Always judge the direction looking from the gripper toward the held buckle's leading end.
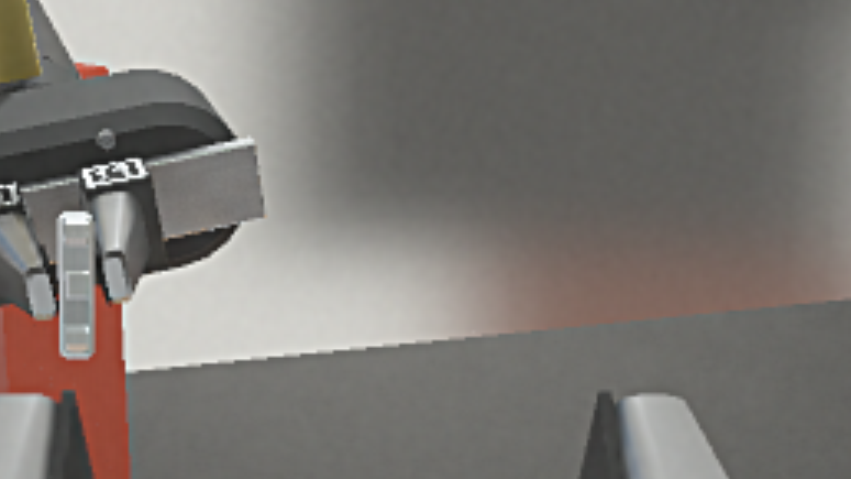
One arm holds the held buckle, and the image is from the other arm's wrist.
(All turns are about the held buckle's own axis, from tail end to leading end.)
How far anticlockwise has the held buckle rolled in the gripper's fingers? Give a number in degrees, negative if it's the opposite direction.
13
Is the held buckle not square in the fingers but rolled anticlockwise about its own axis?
Yes
